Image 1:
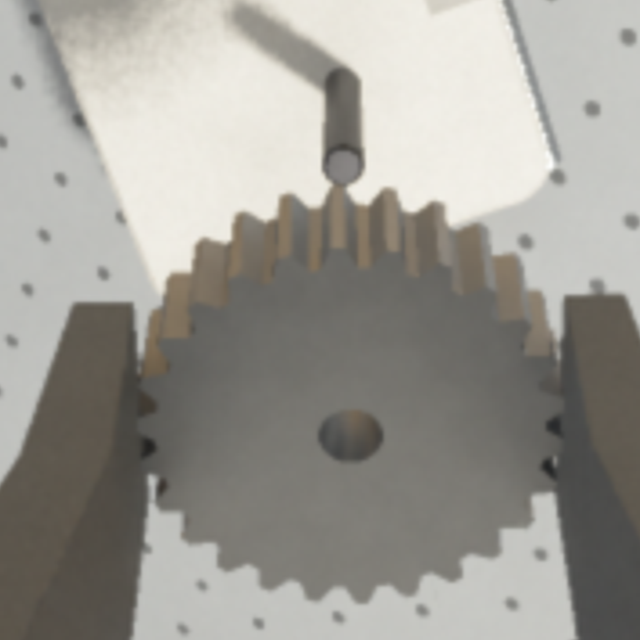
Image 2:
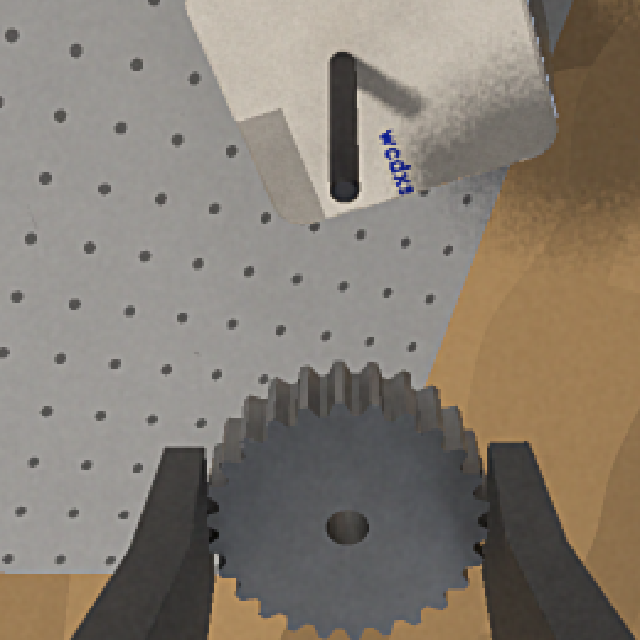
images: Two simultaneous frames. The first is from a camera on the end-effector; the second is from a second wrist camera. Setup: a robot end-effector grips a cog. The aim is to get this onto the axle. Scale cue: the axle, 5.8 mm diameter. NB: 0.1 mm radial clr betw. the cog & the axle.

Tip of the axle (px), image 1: [343, 166]
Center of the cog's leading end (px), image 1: [349, 366]
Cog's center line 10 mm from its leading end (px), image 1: [350, 423]
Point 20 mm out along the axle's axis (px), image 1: [343, 208]
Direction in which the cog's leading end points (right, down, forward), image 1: [0.01, -0.55, 0.83]
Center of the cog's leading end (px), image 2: [346, 482]
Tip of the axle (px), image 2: [344, 192]
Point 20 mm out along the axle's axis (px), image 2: [346, 255]
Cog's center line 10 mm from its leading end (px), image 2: [347, 519]
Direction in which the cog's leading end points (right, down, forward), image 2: [0.01, -0.55, 0.83]
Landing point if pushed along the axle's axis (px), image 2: [341, 193]
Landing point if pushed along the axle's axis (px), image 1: [347, 165]

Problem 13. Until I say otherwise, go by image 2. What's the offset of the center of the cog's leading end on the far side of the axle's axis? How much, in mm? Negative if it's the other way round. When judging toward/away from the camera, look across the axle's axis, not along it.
+0.2

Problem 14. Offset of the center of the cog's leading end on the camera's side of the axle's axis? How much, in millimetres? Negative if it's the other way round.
-0.2

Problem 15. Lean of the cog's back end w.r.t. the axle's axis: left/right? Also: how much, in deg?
0.0°

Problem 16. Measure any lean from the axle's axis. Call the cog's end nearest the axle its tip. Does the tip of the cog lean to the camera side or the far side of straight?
It leans to the far side, by 12.4°.

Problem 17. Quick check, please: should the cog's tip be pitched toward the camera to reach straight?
Yes

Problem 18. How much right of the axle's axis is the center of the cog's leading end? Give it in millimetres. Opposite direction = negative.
-0.5

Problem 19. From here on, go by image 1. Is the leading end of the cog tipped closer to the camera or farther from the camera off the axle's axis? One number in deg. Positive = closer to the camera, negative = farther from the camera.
+12.4
